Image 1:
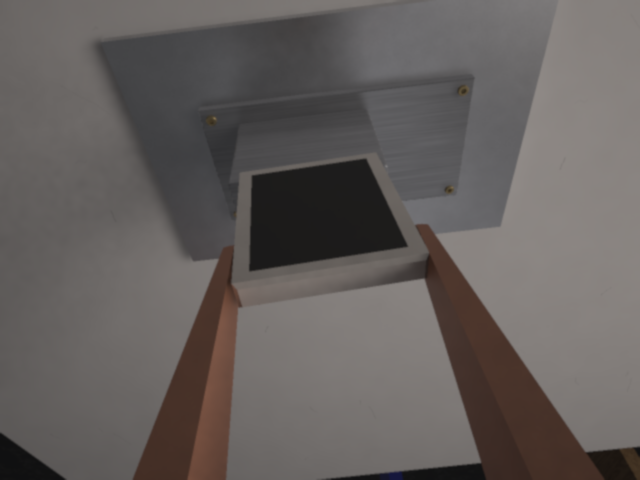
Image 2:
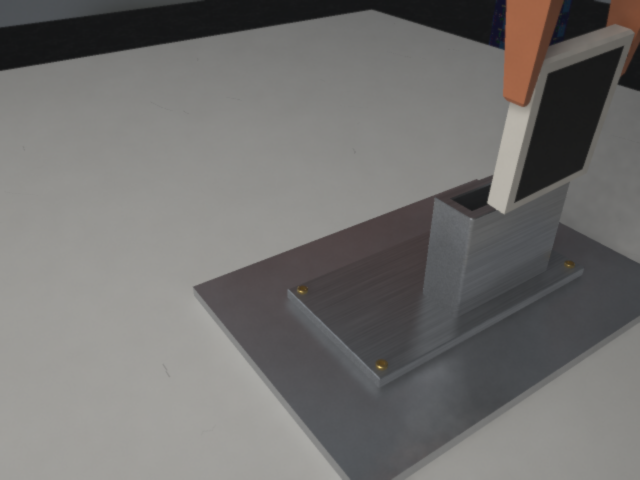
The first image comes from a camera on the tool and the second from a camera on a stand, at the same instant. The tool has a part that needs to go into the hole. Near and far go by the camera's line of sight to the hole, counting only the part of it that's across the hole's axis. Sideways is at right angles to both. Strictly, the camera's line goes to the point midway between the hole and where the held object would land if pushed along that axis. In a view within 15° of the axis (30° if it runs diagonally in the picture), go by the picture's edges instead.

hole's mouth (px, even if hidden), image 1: (310, 197)
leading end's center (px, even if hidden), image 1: (309, 171)
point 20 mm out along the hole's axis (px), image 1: (313, 226)
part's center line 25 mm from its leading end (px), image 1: (316, 204)
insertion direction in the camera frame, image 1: [-0.06, -0.66, 0.75]
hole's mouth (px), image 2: (505, 186)
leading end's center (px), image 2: (537, 190)
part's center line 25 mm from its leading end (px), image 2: (552, 139)
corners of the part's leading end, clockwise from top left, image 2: (491, 206), (569, 168), (581, 175), (503, 214)
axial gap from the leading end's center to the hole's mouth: 6.7 mm
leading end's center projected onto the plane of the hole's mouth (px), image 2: (534, 203)
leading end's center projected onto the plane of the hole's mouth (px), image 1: (308, 162)

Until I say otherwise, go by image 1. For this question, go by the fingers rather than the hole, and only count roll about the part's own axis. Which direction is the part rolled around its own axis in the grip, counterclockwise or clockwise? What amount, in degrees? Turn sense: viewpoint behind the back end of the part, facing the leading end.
0 degrees

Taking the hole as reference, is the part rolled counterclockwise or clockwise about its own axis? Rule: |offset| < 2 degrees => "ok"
ok

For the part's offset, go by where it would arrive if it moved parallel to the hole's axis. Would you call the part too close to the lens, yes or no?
Yes

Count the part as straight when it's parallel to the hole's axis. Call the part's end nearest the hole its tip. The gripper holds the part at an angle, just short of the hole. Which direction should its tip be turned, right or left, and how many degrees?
Right, 3 degrees

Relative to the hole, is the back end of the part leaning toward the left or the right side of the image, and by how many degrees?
Toward the right side, 3 degrees

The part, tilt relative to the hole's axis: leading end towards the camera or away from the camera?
away

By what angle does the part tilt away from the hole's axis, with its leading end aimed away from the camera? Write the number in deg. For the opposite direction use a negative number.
5
